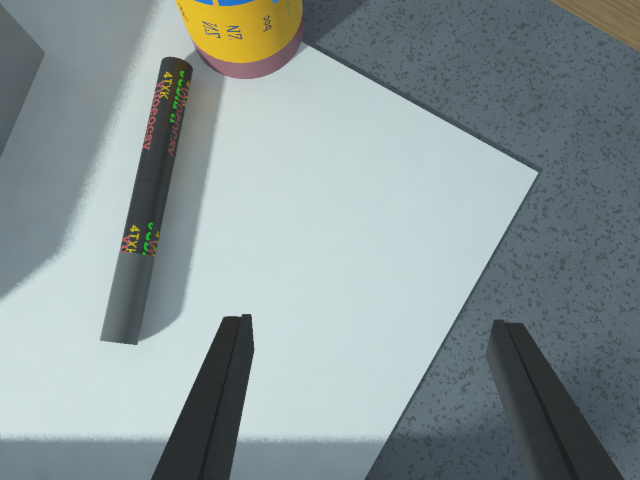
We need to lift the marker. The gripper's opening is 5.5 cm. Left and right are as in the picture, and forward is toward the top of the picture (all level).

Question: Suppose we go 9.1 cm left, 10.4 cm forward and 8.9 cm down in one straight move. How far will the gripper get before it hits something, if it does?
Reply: All the way
